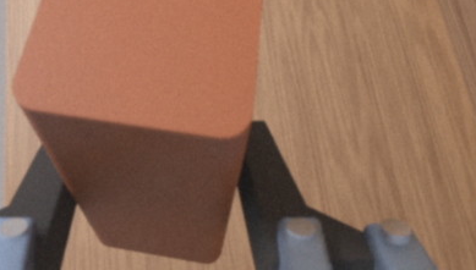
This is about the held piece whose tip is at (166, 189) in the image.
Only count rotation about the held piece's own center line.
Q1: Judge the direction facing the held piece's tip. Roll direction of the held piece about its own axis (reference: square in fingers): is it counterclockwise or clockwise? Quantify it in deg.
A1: 10° counterclockwise
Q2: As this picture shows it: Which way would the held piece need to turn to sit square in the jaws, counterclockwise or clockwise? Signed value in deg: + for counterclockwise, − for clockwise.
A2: +10
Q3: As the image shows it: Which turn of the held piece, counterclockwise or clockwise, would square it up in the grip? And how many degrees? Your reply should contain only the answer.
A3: 10° counterclockwise
